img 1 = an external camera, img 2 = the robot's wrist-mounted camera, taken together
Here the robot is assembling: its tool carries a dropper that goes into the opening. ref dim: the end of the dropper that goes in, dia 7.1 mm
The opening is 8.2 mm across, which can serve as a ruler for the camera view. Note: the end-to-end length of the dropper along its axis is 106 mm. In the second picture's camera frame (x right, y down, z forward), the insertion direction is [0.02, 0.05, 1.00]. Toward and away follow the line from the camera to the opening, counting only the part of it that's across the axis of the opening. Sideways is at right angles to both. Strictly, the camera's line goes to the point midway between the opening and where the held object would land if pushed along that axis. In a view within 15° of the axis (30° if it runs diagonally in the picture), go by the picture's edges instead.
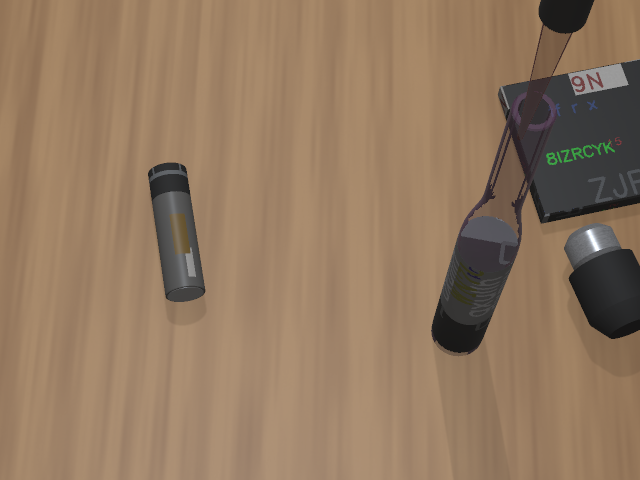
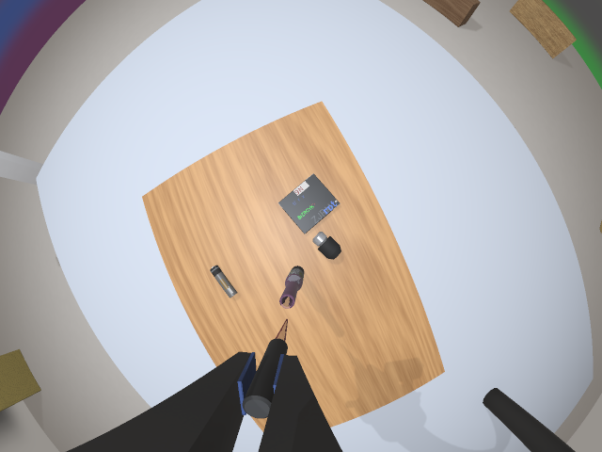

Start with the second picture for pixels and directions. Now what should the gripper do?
Swing the dropper's back end 2.0 degrees farther from the camera, pivoting on its tip. Move the dropper 4 mm left and 12 mm closer to the camera. Then guide it straight in.
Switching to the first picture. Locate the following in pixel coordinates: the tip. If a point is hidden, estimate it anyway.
[519, 137]
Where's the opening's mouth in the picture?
[534, 110]
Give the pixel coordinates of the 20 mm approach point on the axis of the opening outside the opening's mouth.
[549, 68]
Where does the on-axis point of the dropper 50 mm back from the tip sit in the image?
[561, 16]
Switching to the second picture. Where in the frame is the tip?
[287, 319]
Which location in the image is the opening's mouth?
[287, 301]
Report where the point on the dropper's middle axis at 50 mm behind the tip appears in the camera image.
[278, 346]
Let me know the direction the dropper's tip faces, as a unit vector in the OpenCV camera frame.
[0.03, 0.09, 1.00]
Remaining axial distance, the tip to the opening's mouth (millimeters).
6 mm
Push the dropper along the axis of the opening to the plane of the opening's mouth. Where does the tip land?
[287, 317]
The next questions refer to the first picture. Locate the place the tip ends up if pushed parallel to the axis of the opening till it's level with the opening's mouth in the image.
[515, 149]
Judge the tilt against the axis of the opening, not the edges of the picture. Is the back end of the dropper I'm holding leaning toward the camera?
No.
